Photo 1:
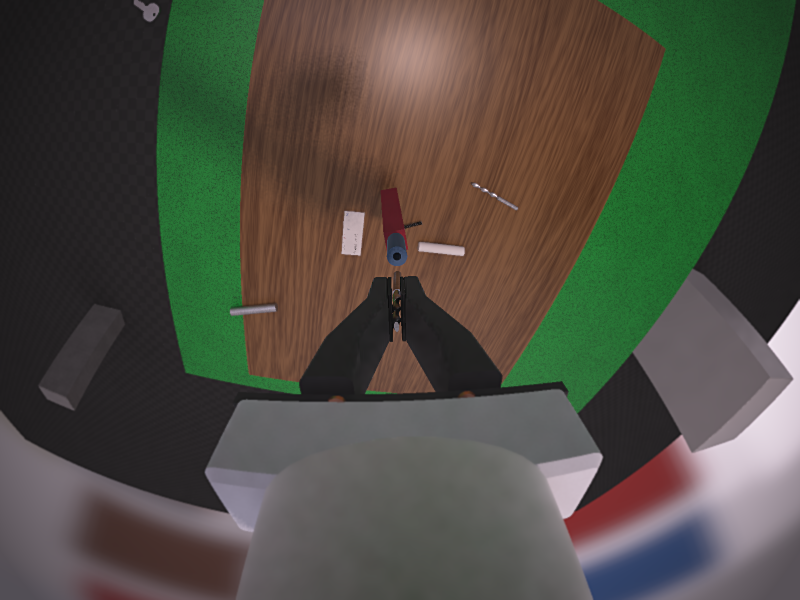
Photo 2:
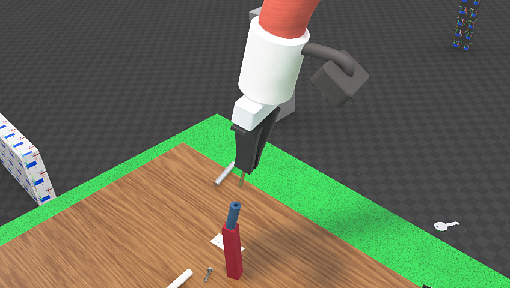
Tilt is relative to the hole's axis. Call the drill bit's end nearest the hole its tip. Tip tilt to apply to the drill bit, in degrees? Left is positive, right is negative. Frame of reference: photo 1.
+2°
